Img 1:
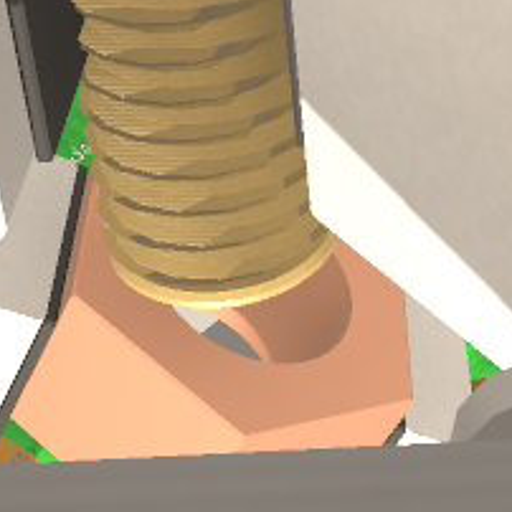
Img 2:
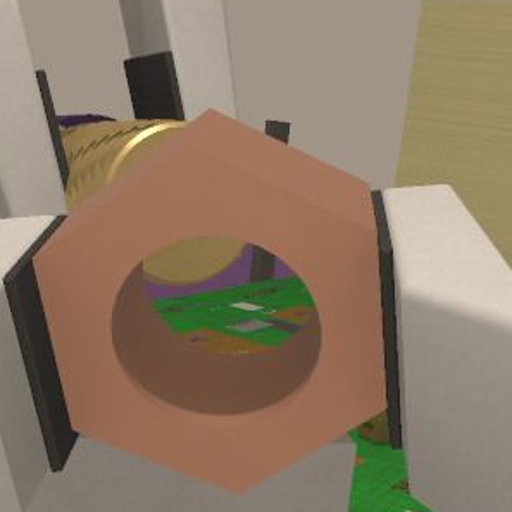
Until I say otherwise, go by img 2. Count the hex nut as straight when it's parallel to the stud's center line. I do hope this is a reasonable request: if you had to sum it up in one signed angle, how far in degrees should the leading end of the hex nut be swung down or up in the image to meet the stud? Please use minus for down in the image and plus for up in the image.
-19.9°

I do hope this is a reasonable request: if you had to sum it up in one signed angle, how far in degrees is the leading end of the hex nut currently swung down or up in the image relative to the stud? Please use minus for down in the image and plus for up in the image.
+19.9°

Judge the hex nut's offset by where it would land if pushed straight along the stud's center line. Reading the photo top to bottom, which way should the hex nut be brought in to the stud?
Toward the top

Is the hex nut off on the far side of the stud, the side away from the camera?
Yes

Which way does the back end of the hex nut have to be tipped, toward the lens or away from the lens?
Away from the lens

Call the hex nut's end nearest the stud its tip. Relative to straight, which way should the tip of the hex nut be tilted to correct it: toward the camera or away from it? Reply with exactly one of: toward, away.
toward

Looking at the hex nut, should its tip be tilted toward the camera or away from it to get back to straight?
toward
